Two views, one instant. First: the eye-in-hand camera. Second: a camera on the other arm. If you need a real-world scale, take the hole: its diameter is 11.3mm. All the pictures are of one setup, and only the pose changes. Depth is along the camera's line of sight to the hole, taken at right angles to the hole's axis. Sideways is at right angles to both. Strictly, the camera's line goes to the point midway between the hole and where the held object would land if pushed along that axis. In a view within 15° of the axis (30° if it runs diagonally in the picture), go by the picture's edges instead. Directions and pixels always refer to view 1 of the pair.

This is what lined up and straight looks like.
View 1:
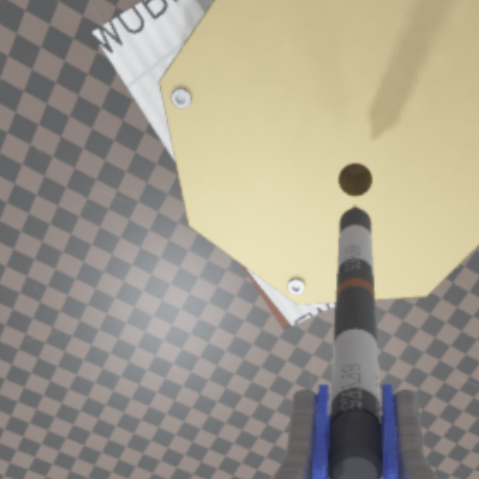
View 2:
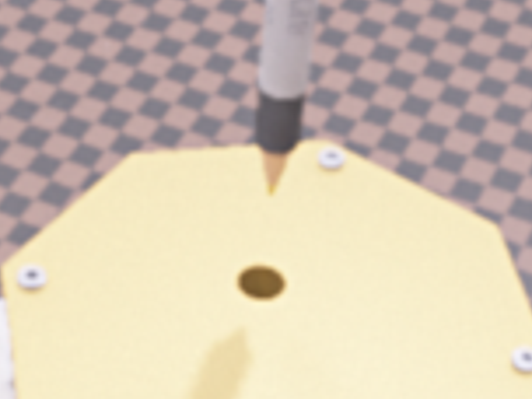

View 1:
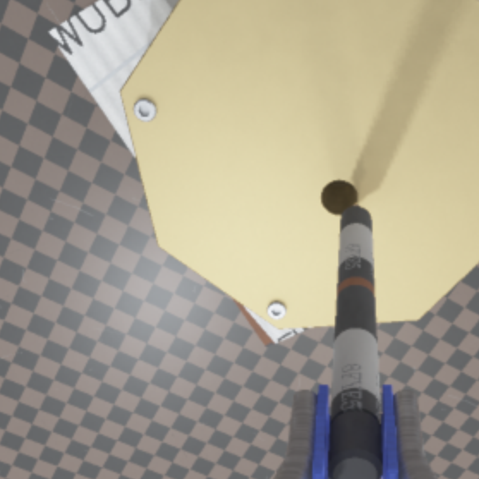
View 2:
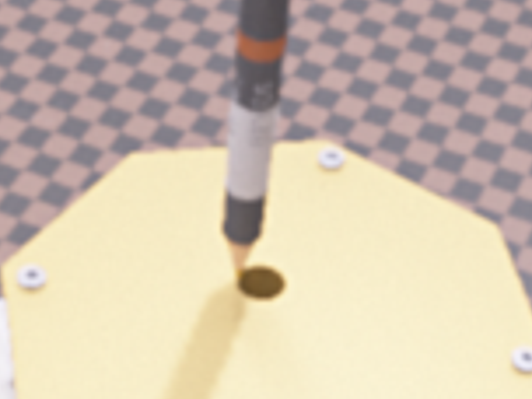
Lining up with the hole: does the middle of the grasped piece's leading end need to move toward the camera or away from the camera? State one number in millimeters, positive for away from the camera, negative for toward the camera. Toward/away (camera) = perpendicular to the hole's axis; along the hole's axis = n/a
-1.7
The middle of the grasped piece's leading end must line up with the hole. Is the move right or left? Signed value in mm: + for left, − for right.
5.1
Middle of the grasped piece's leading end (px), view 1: (356, 204)
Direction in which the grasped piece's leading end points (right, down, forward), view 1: [0.00, -0.54, 0.84]

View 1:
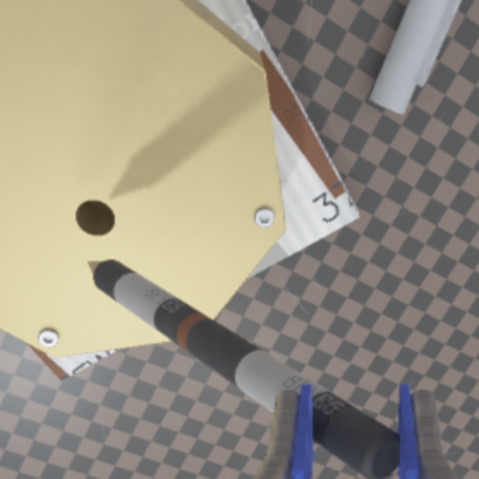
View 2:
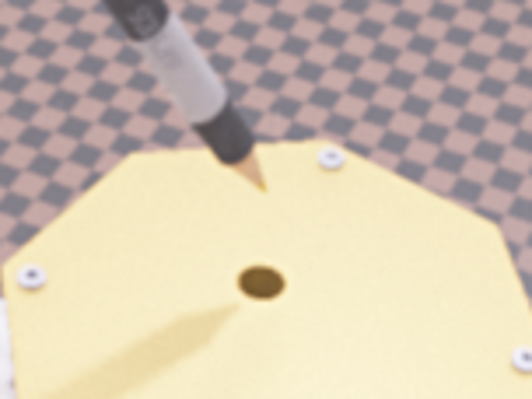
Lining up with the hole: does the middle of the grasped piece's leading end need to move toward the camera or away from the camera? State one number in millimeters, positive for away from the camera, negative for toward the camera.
-4.4
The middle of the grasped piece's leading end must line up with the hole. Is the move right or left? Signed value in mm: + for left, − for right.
2.6
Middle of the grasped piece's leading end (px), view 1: (89, 262)
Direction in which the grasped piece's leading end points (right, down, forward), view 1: [-0.64, -0.36, 0.68]

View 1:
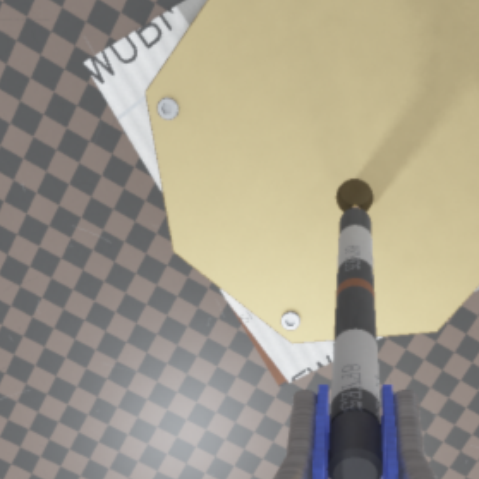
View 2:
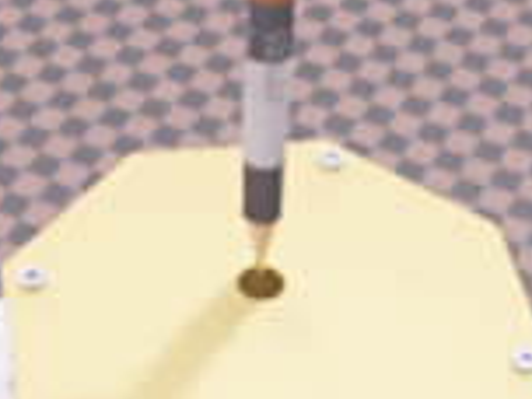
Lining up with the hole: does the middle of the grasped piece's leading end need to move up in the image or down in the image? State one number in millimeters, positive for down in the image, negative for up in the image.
-2.3
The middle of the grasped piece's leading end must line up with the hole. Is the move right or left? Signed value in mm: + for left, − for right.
0.2
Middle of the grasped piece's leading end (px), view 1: (355, 206)
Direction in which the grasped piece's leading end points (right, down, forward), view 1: [0.00, -0.53, 0.85]

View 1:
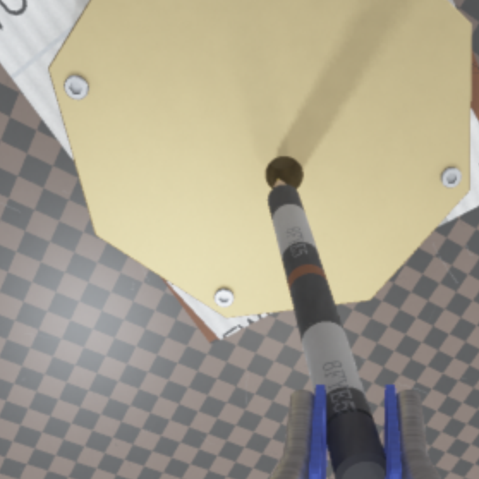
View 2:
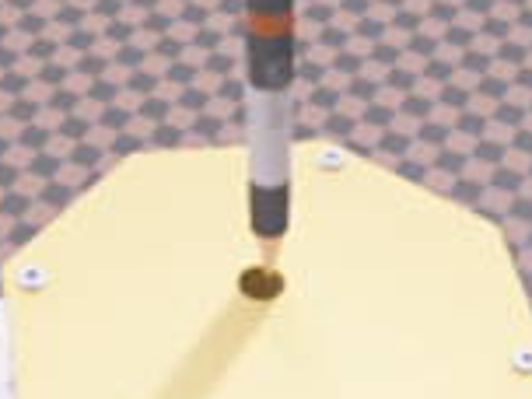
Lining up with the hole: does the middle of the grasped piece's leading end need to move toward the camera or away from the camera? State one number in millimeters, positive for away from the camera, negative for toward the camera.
-1.1
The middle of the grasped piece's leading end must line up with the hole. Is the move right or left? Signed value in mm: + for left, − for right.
-2.0
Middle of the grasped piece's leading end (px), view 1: (278, 180)
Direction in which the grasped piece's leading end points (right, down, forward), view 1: [-0.19, -0.59, 0.78]
